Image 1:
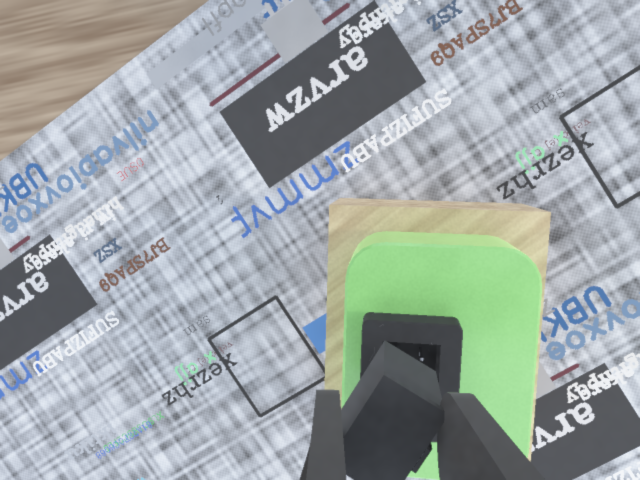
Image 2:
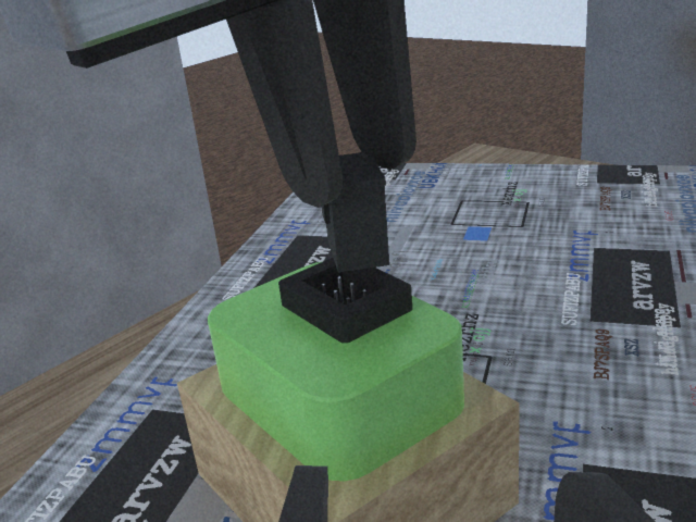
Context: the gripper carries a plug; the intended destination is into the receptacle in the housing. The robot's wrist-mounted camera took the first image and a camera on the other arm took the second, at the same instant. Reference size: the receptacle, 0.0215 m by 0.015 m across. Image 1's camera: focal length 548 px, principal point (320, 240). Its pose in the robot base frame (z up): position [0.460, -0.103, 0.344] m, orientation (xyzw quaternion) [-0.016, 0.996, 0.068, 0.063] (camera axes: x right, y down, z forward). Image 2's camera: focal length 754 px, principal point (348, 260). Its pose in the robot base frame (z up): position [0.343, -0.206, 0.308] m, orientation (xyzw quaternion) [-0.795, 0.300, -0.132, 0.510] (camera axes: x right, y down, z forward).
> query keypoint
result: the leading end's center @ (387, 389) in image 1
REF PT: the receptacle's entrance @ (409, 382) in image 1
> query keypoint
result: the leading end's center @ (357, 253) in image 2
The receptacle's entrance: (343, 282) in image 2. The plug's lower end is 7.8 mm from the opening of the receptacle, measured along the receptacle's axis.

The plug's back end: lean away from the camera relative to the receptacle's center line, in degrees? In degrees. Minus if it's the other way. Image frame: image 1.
-1
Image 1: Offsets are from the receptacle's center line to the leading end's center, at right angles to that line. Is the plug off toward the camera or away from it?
toward
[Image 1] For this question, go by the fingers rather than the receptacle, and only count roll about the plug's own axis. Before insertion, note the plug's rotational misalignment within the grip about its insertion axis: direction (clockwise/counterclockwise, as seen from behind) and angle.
Clockwise, 29°
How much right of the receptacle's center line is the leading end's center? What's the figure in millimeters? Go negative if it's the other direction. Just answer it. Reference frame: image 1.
-6
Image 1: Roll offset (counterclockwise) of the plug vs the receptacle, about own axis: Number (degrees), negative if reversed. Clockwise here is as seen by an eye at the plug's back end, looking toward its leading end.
-29
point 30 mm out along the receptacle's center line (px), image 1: (414, 438)
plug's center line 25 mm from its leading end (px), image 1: (386, 436)
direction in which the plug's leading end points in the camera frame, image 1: [0.13, -0.11, 0.99]
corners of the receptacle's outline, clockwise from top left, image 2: (301, 280), (341, 262), (386, 285), (345, 305)
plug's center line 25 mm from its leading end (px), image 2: (350, 171)
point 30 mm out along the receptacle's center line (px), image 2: (332, 186)
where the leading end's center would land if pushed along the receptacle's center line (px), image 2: (360, 277)
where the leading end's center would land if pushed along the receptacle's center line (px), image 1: (388, 377)
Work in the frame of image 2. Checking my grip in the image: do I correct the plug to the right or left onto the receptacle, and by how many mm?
Left, 5 mm
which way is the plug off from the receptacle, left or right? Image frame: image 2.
right
